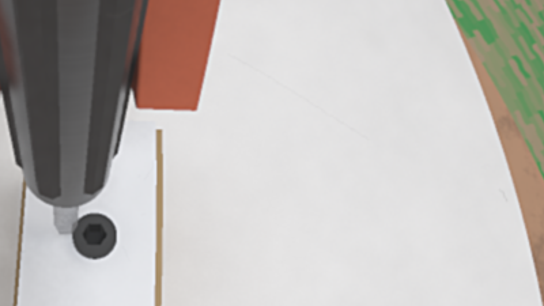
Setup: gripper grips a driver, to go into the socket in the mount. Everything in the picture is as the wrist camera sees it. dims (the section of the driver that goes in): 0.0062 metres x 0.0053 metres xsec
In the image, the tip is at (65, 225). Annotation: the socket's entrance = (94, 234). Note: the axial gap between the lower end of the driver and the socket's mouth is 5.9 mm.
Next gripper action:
Tilt the driver's top 4° left and 2° to the far side, pivoting on its tip. Turn it 2° clockwise, as seen from its top. Shift the driver 7.3 mm right and 1.7 mm to the near side. Then push it straight in.
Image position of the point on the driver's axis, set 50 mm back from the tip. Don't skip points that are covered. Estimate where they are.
(66, 150)
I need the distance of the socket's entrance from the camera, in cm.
16.7 cm
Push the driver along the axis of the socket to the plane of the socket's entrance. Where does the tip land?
(67, 231)
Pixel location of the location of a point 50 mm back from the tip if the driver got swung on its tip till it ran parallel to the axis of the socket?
(48, 143)
